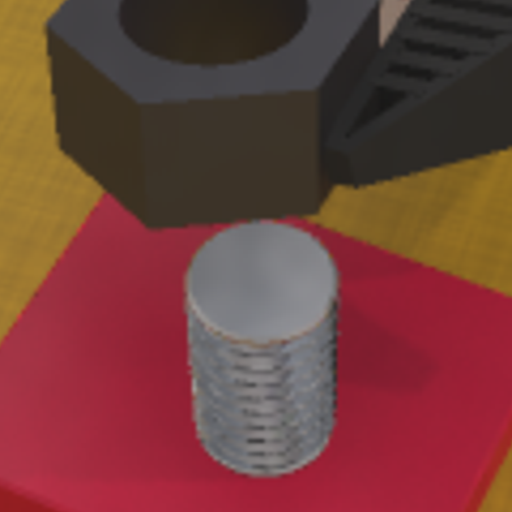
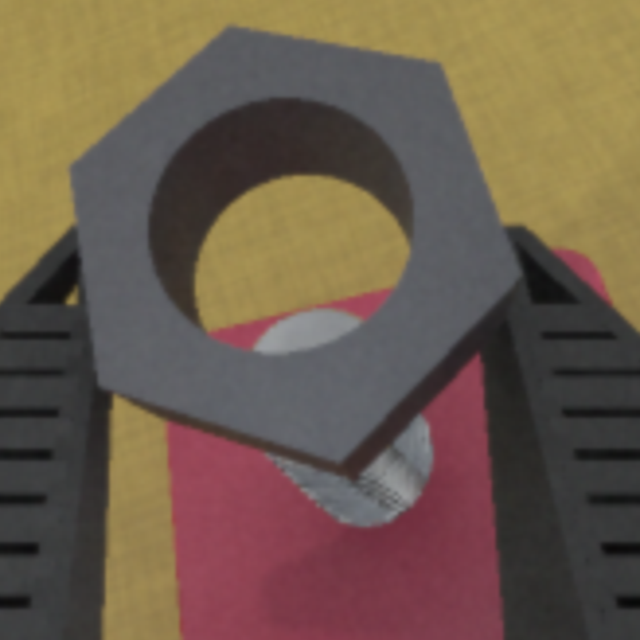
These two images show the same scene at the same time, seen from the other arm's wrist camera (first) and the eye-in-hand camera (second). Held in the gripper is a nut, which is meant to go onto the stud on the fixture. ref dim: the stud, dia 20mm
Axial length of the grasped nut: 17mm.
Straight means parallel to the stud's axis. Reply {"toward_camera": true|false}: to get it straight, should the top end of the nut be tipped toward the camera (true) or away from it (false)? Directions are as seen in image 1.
{"toward_camera": true}

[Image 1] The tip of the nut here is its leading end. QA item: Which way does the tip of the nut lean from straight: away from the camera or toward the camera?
The tip leans 11.1° toward the camera.

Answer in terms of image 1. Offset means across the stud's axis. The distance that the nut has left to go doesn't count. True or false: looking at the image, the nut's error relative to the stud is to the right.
False

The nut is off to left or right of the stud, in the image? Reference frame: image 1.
Left

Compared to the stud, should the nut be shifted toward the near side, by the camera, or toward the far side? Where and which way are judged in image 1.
Toward the near side, 1.3 mm.

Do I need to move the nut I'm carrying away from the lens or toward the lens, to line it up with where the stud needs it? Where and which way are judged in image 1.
I need to move it toward the lens.
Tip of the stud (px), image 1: (261, 278)
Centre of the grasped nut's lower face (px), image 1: (218, 136)
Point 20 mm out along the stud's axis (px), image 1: (259, 172)
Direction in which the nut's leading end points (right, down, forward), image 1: [0.03, 0.71, 0.70]
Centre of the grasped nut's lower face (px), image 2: (302, 277)
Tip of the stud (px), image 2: (316, 383)
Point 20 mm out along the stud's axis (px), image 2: (271, 318)
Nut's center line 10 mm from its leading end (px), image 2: (289, 244)
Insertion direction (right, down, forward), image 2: [0.30, 0.55, 0.78]
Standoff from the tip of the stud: 25.0 mm
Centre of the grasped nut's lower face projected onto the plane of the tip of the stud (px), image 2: (352, 366)
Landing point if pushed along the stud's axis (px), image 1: (225, 271)

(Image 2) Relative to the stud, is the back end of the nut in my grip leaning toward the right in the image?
Yes

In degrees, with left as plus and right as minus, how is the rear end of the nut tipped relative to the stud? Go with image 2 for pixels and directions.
-6.2°
